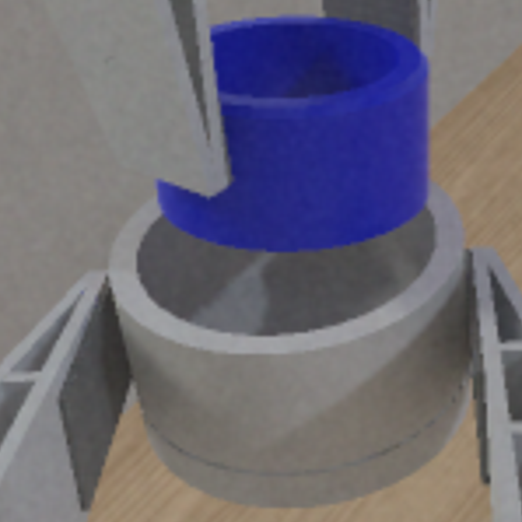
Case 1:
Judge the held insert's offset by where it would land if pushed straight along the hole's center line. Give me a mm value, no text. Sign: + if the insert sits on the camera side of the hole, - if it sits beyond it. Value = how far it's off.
-4.8
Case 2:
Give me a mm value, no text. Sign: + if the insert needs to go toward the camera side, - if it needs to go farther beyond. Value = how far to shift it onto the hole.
4.8
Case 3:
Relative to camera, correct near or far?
Near
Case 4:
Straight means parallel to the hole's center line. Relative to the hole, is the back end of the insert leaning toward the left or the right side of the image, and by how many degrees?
Toward the right side, 5 degrees
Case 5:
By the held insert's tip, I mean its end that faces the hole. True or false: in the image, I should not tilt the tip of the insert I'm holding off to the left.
True
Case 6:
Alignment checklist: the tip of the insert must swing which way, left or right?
right
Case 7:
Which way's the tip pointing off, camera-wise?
Toward the camera.
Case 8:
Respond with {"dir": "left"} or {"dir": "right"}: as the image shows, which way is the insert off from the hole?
{"dir": "right"}
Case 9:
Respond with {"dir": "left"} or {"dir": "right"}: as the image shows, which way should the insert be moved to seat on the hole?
{"dir": "left"}
